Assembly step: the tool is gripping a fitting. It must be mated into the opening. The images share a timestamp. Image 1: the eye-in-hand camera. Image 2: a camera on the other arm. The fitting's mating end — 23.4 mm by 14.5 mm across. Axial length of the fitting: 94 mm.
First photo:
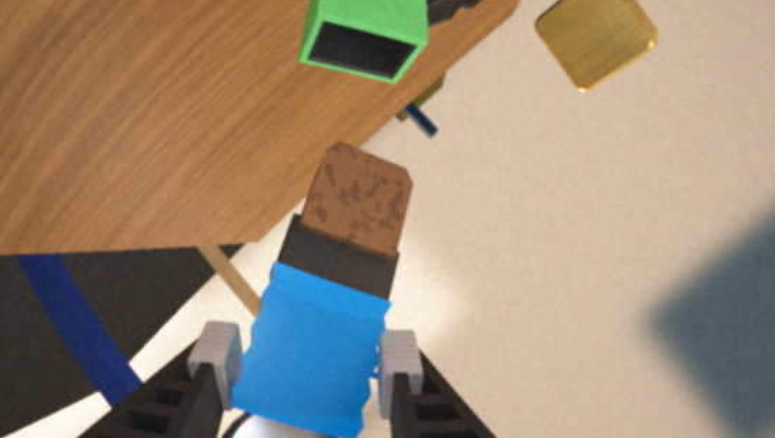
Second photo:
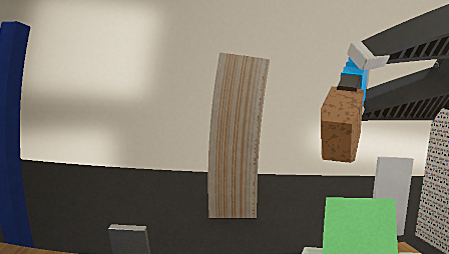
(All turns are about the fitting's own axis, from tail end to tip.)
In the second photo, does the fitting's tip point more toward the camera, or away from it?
Toward
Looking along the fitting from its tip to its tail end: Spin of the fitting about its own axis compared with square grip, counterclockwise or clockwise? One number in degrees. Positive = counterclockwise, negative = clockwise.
16
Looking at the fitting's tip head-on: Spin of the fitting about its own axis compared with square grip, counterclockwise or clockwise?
Counterclockwise
